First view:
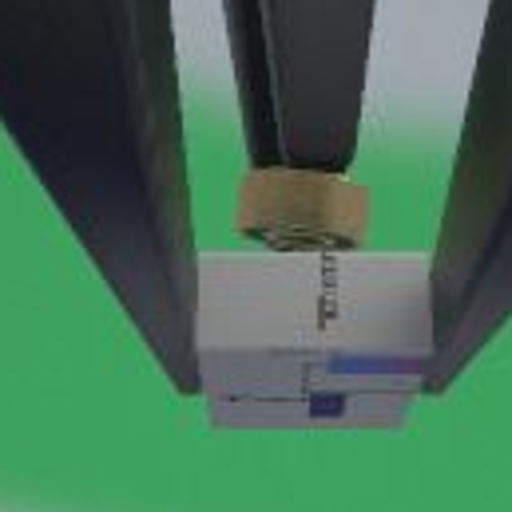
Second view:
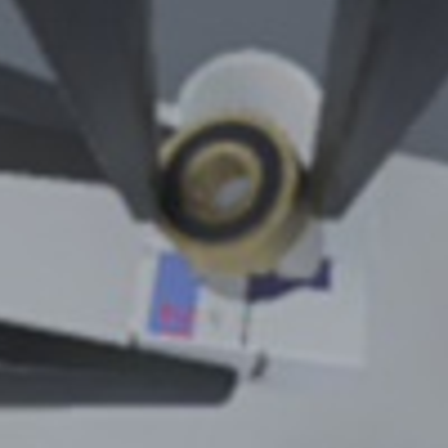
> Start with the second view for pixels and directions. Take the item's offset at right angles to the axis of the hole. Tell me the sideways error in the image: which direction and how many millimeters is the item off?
Left, 2.2 mm
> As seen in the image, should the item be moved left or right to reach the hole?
Right
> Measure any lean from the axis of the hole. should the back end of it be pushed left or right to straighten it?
right
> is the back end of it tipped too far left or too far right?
left
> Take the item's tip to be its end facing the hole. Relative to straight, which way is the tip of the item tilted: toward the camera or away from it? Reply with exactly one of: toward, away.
away
